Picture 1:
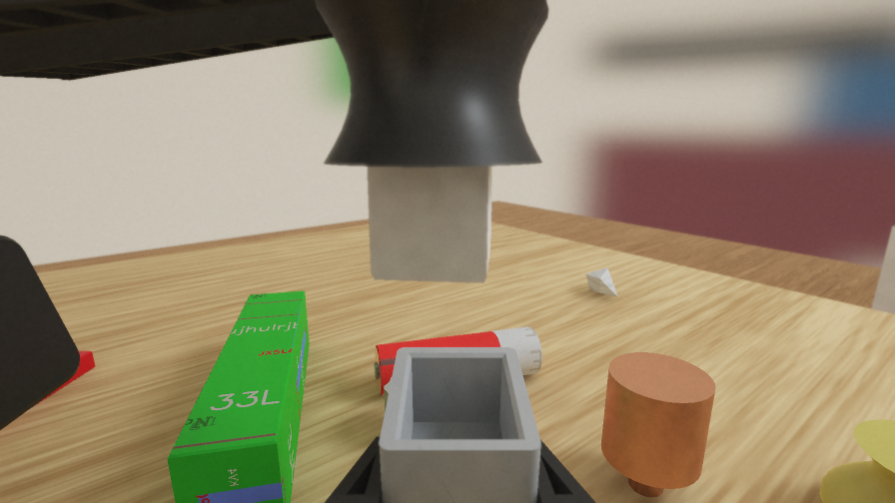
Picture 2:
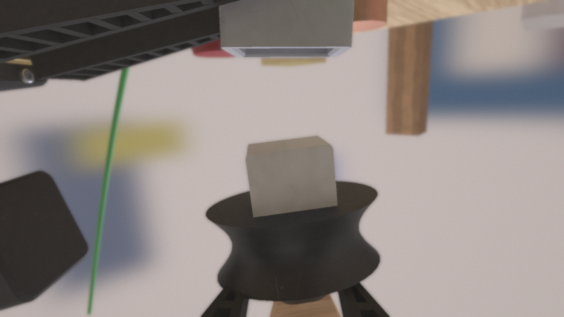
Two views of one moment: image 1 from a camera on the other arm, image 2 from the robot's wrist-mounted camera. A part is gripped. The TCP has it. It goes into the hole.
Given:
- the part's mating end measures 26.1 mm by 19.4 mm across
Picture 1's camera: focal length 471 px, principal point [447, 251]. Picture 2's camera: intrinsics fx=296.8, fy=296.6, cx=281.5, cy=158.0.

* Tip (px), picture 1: [438, 264]
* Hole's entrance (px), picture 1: [458, 389]
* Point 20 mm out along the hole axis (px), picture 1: [458, 303]
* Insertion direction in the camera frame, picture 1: [0.00, 0.95, 0.31]
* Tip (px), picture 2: [285, 144]
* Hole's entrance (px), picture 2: [286, 53]
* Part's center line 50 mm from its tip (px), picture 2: [300, 279]
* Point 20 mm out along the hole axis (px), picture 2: [286, 117]
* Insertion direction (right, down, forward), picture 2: [0.00, -0.97, -0.23]
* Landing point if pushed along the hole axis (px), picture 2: [285, 51]
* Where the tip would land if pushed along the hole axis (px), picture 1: [439, 390]

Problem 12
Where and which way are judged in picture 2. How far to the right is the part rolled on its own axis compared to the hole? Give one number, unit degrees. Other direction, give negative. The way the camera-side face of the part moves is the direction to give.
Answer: 6

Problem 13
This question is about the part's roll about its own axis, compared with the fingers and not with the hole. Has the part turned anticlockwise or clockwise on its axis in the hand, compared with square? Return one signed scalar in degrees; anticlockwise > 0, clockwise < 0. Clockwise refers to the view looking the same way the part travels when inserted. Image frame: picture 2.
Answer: -6

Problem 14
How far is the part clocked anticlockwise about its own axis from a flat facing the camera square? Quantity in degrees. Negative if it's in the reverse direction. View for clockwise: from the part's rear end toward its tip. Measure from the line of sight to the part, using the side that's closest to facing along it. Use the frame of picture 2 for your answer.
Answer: -5

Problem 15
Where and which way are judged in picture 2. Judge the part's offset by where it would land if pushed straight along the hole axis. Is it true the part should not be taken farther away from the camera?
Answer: No

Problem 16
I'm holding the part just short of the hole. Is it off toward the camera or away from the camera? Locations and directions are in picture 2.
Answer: It's off toward the camera.

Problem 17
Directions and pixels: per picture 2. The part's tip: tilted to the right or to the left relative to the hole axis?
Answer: Left

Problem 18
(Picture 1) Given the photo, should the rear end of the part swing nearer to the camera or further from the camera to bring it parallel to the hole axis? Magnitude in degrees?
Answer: Nearer, 6°
